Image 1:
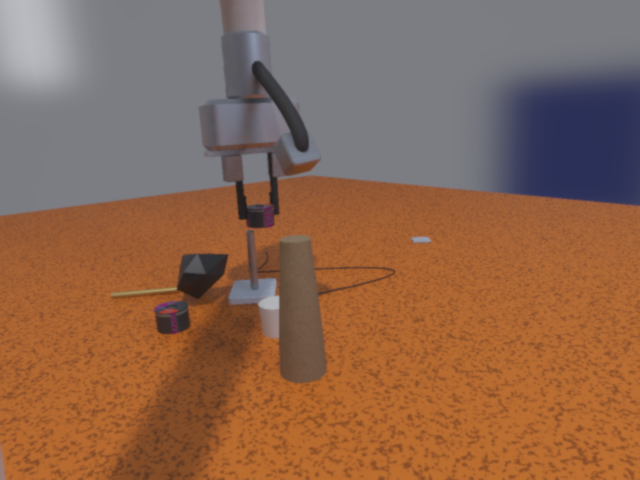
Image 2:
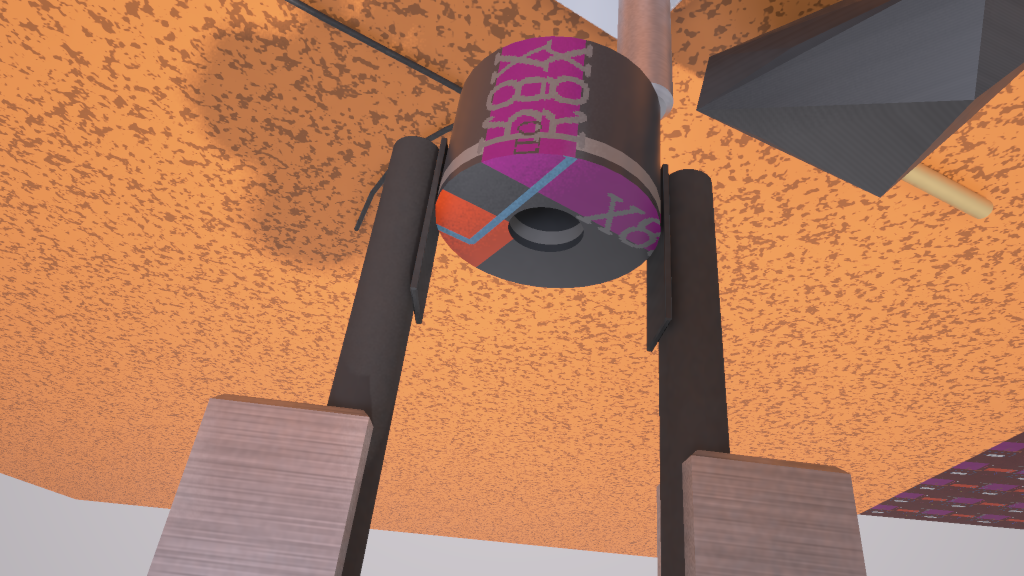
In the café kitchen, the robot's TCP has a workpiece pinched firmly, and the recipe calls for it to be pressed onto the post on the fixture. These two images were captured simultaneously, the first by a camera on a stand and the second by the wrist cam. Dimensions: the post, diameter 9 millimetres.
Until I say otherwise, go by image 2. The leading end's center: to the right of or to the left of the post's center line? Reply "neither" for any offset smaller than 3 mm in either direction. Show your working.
Leading end at (558, 119), post at (644, 109)
Gap along the axis ≈ 3.6 mm
Pushed straight on, it lands at (559, 102)
Its miss has a component of 84.5 px left
Scale that way ≈ 6.39 px/mm
Offset = 84.5 / 6.39 = 13.2 mm
So: left

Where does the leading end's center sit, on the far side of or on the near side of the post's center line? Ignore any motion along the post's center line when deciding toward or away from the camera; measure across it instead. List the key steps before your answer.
Image 2: leading end at (558, 119), post at (644, 109)
Image 1: leading end at (260, 225), post at (249, 230)
Let g be the gap along the axis, d the offset away from image 2's camera, and s the offset to the right in image 2
s ≈ -13.2 mm
In image 2 it looks 0.8 mm out along the axis: 0.7 g + 0.71 d + 0.06 s = 0.8
In image 1 it looks 4.7 mm out along the axis: 0.98 g + 0.18 d - 0.11 s = 4.7
Solving: g = 3.5 mm, d = -1.3 mm
So: near side

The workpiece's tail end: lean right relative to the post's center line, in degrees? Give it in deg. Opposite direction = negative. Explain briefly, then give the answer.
Leading end at (558, 119)
20 mm back along its center line: (546, 223)
If it were straight, that would be at (548, 223)
The difference has a component of 2.3 px left
At about 7.14 px/mm, that's 2.3 / 7.14 = 0.3 mm
Its tail end leans asin(0.3 / 20) = 1° that way, so its leading end points right
So: -1
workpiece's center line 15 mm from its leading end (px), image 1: (259, 211)
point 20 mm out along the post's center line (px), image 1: (248, 212)
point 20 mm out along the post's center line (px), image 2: (644, 211)
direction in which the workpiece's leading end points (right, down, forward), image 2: [0.12, -0.86, 0.50]
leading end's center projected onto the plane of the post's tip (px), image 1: (260, 228)
